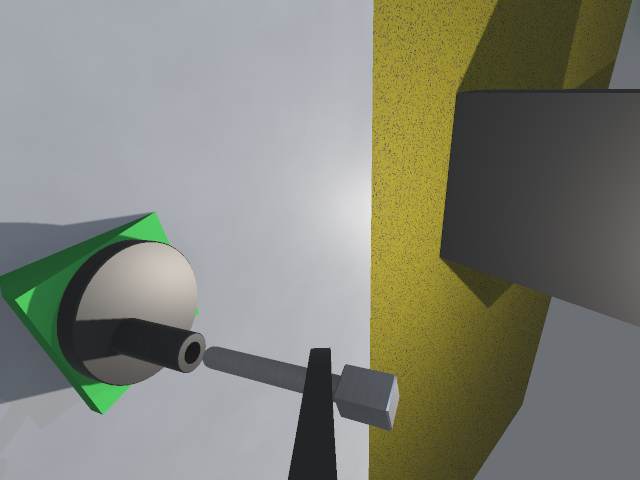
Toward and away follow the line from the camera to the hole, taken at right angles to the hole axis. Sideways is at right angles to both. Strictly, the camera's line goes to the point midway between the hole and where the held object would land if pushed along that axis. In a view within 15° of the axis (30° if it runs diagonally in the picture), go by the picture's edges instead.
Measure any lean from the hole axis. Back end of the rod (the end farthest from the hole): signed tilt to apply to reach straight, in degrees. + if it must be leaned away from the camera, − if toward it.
2°
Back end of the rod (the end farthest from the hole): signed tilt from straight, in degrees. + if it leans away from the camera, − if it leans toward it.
-2°
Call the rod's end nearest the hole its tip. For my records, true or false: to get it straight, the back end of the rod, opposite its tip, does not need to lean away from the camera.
False
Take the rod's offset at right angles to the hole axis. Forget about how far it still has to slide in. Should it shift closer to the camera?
No
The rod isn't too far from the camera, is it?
No, it isn't.
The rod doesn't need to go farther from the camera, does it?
Yes, it does.
